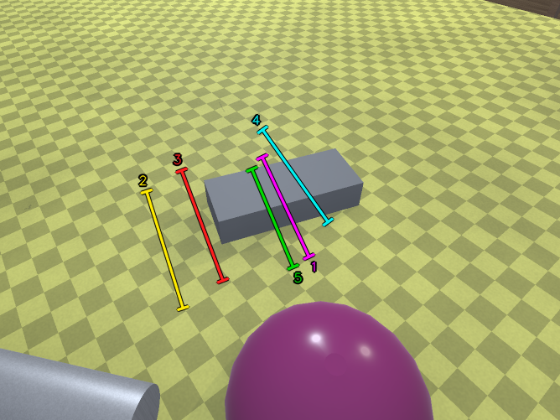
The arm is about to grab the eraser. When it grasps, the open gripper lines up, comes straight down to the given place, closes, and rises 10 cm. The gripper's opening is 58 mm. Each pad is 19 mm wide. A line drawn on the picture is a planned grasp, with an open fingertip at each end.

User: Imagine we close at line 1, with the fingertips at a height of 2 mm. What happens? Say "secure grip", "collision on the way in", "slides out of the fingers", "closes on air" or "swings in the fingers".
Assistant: secure grip
